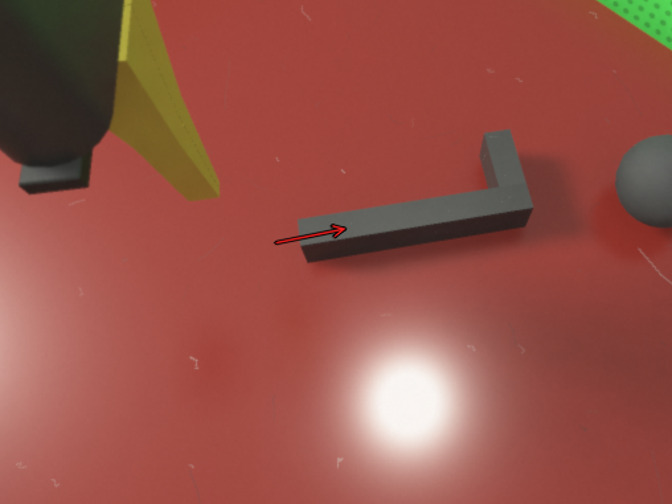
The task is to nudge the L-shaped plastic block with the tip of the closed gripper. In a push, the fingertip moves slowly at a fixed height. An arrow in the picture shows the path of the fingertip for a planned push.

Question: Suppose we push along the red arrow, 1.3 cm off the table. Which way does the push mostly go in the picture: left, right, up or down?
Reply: right

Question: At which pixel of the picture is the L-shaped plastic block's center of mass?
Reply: (435, 210)

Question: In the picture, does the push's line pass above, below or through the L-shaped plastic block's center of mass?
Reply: Through it

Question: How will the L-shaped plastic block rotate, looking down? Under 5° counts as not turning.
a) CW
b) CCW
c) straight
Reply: c
